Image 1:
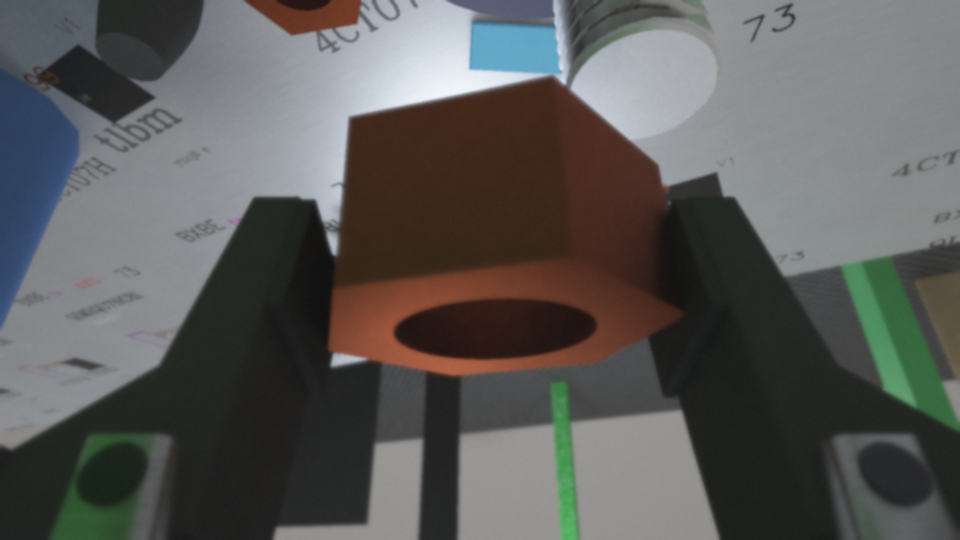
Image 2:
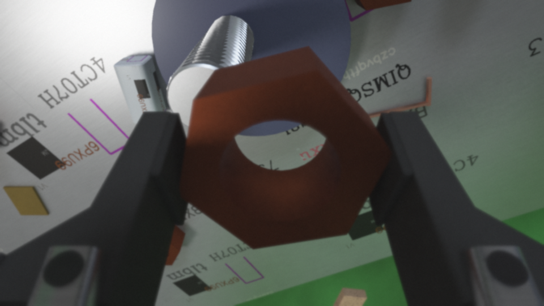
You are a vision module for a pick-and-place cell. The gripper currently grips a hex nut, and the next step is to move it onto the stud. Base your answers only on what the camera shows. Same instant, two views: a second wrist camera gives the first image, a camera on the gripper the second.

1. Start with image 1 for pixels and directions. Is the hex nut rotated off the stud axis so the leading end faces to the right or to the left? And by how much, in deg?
Left, 1°
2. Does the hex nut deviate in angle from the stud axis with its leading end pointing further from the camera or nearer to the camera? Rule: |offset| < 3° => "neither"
Nearer
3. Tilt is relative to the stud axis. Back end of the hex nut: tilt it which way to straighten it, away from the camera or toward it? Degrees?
Toward the camera, 4°
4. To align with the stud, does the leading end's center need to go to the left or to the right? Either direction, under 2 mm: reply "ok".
Right
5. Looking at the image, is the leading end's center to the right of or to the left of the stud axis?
Left
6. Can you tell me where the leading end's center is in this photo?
(489, 190)
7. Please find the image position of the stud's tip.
(640, 91)
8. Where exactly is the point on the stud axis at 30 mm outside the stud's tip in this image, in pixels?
(674, 263)
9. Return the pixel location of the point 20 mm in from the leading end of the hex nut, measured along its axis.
(495, 331)
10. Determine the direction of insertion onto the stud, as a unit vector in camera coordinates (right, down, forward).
[0.00, -0.88, 0.47]
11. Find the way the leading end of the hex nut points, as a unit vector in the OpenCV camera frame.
[-0.03, -0.91, 0.41]
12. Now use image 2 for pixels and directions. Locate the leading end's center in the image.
(280, 131)
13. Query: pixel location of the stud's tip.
(203, 101)
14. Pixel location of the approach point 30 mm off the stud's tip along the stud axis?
(179, 156)
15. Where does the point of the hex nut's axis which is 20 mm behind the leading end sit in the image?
(279, 174)
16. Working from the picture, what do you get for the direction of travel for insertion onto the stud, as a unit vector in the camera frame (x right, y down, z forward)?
[0.00, -0.56, 0.83]
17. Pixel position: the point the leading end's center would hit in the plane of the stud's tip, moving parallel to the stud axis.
(278, 101)
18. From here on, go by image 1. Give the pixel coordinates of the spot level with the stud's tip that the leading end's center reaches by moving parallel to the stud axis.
(488, 91)
